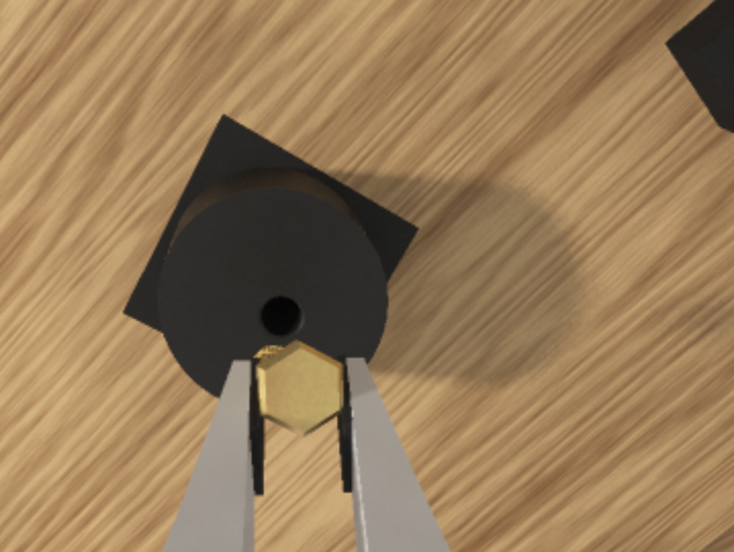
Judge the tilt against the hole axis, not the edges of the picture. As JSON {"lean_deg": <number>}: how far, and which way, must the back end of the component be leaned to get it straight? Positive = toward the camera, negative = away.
{"lean_deg": -14}

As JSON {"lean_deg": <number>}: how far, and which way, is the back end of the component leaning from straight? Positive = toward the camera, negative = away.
{"lean_deg": 14}

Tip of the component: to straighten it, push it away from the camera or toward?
Toward

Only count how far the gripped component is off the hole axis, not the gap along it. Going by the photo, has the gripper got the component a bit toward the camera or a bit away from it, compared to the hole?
A bit away from the camera, 1.1 mm.

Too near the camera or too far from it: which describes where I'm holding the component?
Too far from it.

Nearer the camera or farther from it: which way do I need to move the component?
Nearer the camera.

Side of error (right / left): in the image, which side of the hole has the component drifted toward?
Left

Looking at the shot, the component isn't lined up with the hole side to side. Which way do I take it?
Right

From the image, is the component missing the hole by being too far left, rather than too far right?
Yes

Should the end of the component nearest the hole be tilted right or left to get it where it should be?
right

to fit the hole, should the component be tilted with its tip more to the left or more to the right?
right

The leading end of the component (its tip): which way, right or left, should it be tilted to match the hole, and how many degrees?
Right, 5°
